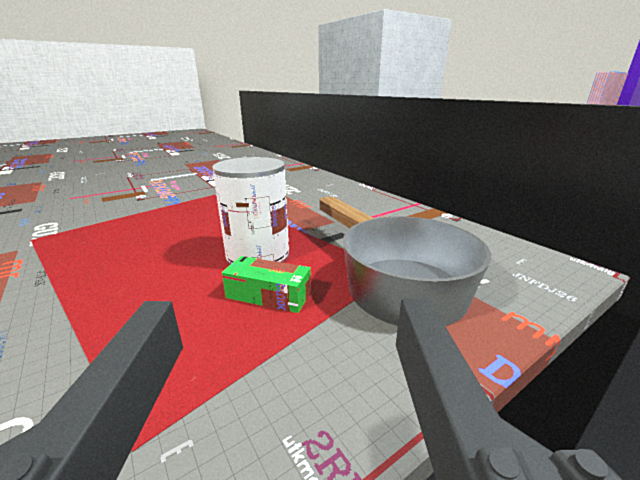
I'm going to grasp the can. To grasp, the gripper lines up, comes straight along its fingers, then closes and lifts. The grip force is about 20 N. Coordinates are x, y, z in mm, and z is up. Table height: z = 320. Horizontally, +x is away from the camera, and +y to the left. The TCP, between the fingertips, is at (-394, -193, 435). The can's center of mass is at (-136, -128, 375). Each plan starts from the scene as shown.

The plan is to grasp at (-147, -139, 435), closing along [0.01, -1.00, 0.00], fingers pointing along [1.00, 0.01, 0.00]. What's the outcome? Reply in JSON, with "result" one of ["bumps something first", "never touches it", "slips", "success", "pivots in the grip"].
{"result": "bumps something first"}

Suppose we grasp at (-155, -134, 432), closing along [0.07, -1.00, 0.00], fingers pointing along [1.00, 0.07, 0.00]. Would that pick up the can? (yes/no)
no

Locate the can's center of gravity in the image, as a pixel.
(253, 213)

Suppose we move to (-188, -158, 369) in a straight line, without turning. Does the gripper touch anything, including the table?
No

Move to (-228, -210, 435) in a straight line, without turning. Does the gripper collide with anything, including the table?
No
